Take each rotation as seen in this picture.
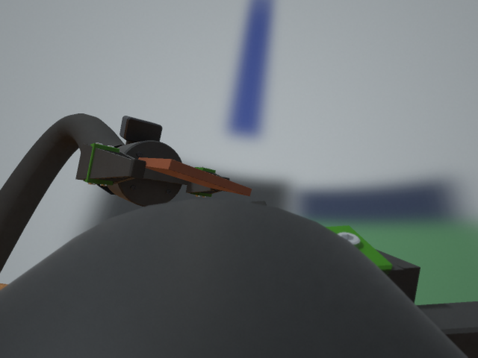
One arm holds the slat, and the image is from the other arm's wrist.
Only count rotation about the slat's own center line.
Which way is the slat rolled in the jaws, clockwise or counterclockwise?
clockwise

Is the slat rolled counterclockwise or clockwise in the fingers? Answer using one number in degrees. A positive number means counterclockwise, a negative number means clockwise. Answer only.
-7
